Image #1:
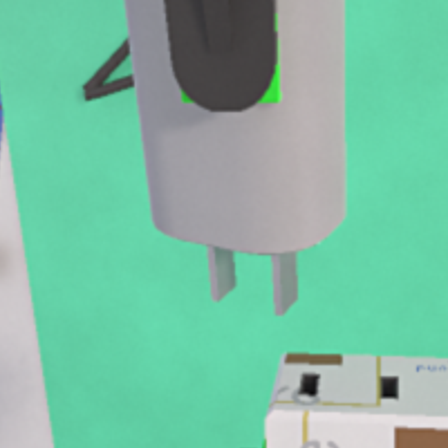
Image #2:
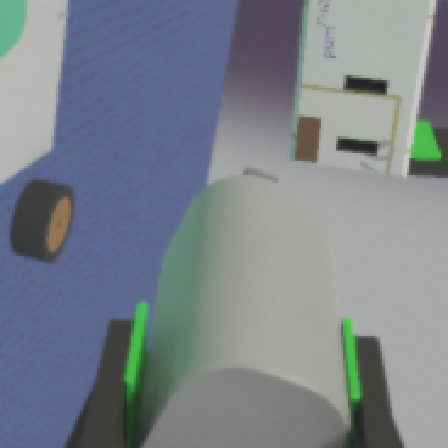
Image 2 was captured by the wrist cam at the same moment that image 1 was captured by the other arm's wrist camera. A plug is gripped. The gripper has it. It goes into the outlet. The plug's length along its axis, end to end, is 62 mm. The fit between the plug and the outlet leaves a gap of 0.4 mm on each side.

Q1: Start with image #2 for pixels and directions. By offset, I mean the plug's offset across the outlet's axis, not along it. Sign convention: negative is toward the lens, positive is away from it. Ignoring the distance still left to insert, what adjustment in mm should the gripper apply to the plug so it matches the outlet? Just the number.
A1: -19.5
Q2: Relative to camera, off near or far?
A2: Far
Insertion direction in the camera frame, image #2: [0.21, -0.47, 0.86]
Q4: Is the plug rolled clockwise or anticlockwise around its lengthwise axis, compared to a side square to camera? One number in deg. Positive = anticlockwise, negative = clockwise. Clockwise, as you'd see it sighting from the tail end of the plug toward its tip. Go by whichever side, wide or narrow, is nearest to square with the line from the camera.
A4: -23
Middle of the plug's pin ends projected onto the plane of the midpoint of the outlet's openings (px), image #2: (251, 183)
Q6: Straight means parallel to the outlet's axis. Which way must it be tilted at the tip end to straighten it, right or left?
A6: right
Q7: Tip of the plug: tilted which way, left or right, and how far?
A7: 8° to the left
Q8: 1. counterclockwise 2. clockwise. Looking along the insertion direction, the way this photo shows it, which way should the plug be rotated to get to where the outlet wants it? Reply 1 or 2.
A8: 1
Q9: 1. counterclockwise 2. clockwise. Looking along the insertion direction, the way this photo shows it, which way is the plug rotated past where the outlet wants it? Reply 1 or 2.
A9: 2
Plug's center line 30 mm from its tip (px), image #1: (244, 141)
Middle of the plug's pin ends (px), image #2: (246, 199)
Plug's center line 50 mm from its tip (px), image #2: (239, 391)
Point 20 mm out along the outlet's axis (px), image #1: (351, 267)
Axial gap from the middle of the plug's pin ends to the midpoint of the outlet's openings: 0.61 cm
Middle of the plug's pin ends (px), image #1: (255, 301)
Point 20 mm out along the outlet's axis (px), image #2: (354, 171)
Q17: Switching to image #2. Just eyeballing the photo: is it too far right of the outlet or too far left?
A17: It's too far left.
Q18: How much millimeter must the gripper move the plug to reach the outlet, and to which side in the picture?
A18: 17.6 mm to the right
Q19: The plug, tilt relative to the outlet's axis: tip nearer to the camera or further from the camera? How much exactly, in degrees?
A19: 0 deg
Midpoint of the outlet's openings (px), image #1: (349, 385)
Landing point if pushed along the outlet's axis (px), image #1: (255, 332)
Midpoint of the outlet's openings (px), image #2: (361, 116)
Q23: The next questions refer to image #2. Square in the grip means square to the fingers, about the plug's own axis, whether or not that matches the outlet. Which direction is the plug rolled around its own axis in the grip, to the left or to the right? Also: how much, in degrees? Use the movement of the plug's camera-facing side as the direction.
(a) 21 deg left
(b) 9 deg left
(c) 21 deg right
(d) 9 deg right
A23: c
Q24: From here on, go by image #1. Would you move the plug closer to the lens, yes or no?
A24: Yes
